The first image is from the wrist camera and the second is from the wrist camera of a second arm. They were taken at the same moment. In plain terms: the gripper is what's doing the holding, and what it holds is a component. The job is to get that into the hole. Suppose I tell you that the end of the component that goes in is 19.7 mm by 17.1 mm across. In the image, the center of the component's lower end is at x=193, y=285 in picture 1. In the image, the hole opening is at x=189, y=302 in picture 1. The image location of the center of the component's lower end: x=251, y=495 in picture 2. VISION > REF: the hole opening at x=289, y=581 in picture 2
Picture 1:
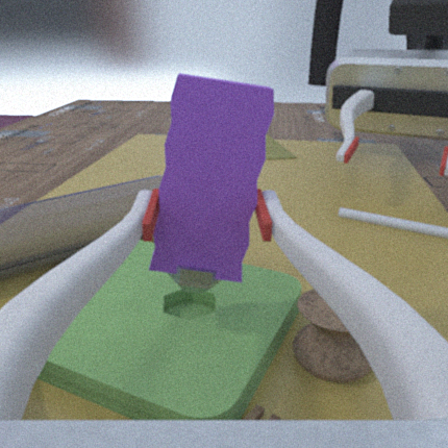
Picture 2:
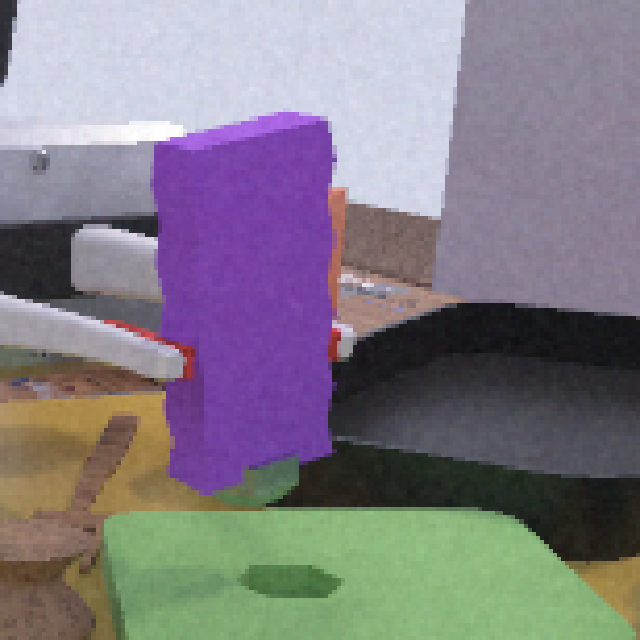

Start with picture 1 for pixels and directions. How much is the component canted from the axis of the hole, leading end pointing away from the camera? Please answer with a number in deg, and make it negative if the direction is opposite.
-3

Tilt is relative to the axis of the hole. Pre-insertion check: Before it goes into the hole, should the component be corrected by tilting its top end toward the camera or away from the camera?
Its top end should be tilted 3° toward the camera.

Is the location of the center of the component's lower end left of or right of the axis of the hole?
right

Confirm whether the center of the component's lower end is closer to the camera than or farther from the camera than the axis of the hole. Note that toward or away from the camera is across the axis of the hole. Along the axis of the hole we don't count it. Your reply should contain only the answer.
closer

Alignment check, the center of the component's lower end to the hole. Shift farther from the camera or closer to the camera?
farther

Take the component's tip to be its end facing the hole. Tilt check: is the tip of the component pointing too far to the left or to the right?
left
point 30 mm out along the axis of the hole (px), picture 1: x=188, y=227
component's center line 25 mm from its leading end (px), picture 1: x=204, y=214
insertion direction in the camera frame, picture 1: [0.00, 0.94, 0.33]
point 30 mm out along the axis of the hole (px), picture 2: x=302, y=427
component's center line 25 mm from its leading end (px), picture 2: x=248, y=370
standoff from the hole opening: 14 mm
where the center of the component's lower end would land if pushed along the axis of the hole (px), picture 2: x=246, y=564
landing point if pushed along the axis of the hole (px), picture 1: x=193, y=322

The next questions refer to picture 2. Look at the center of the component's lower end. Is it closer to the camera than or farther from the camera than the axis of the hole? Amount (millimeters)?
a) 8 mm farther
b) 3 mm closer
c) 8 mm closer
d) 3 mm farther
a

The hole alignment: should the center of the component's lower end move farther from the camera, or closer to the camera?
closer

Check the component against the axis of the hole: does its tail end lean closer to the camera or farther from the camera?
closer

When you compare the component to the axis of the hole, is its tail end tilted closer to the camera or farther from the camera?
closer
